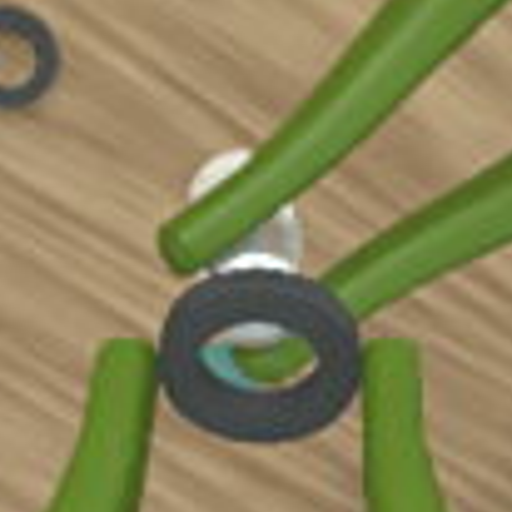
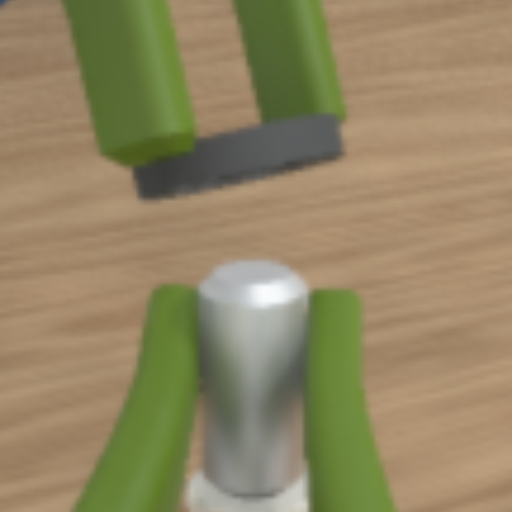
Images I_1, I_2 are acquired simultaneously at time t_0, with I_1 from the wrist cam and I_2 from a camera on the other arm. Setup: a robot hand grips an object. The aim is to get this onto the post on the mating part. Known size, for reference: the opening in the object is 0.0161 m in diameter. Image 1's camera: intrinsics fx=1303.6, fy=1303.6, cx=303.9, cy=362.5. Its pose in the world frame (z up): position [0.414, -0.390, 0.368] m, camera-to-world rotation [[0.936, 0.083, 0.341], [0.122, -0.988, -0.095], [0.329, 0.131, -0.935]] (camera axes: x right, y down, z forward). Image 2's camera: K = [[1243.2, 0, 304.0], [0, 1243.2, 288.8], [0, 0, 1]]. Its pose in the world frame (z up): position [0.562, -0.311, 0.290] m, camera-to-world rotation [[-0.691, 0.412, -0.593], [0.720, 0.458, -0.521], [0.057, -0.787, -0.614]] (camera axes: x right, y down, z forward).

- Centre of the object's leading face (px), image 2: (243, 179)
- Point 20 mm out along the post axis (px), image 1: (265, 355)
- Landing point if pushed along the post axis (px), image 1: (256, 316)

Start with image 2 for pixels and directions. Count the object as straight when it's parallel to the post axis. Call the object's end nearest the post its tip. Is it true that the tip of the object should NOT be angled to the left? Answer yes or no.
no

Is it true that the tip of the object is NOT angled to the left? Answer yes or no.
yes

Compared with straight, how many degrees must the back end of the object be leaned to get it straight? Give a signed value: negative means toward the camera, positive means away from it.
-17°

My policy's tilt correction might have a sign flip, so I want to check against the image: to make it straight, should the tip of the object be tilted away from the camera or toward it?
The tip should be tilted away from the camera.
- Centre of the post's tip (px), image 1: (257, 305)
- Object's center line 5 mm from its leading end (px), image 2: (234, 140)
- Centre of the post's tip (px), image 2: (252, 272)
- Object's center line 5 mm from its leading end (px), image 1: (259, 370)
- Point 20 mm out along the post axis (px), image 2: (252, 118)

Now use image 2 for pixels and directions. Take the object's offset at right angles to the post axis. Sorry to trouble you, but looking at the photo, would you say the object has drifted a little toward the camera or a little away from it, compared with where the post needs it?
away

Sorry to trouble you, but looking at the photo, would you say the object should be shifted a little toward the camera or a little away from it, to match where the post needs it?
toward
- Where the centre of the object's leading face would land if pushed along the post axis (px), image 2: (243, 269)
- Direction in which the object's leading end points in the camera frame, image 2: [0.22, 0.97, 0.05]
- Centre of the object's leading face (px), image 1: (260, 345)
